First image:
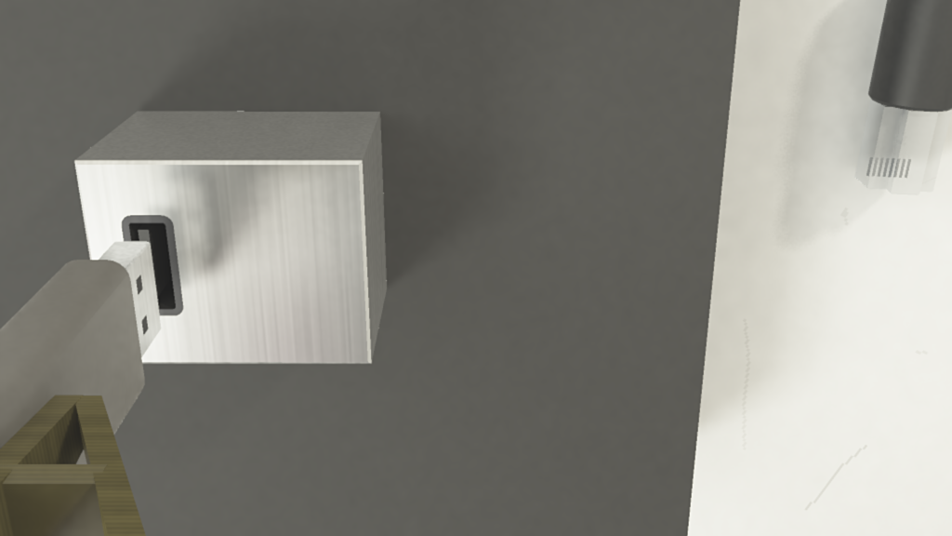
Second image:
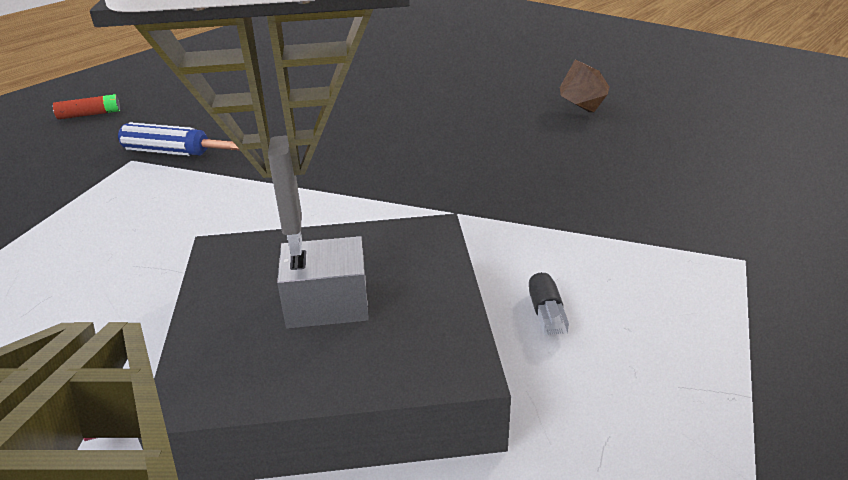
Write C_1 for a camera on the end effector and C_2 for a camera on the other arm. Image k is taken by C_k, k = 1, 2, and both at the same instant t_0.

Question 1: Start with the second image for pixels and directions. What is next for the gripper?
It's lined up and straight, so guide it straight in.
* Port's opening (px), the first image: (152, 266)
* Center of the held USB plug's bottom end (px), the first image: (138, 285)
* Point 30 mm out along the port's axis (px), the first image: (66, 378)
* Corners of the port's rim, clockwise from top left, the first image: (128, 222), (165, 222), (176, 309), (140, 309)
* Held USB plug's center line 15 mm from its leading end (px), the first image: (95, 339)
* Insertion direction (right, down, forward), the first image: [0.00, -0.39, 0.92]
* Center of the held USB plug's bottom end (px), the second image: (296, 247)
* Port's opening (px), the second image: (298, 259)
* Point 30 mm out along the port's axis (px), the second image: (288, 200)
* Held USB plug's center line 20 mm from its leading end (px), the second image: (289, 207)
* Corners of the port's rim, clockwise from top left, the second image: (293, 252), (304, 251), (303, 267), (292, 268)
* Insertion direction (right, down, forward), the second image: [0.04, 0.83, 0.56]
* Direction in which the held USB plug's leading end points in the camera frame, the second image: [0.04, 0.83, 0.56]
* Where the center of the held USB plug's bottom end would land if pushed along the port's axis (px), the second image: (298, 259)
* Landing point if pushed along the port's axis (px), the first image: (153, 266)
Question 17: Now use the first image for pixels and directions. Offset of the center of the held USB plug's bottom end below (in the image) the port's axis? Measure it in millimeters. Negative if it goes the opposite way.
0.0
